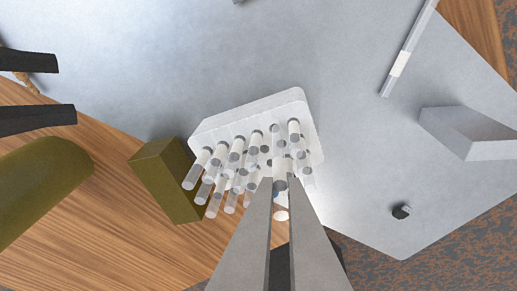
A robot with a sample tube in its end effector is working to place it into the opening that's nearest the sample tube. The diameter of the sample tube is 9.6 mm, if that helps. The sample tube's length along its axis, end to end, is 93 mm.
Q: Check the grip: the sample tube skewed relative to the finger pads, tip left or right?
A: left

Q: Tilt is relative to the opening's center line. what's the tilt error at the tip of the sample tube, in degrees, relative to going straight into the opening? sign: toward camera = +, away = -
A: +5°

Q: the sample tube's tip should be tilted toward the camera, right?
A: no

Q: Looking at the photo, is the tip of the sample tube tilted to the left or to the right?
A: To the left.

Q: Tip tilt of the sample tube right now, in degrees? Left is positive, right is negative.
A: +3°

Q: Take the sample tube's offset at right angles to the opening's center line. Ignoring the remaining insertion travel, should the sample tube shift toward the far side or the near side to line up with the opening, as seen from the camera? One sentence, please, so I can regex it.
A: It should shift toward the far side.

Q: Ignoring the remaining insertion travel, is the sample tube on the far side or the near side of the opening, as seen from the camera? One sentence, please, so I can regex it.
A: It is on the near side.

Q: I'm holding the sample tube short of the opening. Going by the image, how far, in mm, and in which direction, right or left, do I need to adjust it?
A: 2 mm, left

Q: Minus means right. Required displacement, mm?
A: 2 mm

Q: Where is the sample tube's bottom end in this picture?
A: [277, 128]

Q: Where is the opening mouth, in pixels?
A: [274, 128]

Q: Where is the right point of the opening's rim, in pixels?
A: [280, 129]

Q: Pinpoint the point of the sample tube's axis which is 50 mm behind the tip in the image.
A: [278, 164]

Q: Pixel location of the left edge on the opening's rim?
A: [269, 128]

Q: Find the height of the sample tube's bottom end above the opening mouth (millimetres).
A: 6 mm

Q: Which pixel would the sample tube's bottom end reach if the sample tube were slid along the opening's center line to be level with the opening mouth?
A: [277, 125]

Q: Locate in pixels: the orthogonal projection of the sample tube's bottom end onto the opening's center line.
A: [274, 131]

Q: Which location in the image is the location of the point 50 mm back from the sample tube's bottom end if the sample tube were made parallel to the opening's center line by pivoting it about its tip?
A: [275, 159]
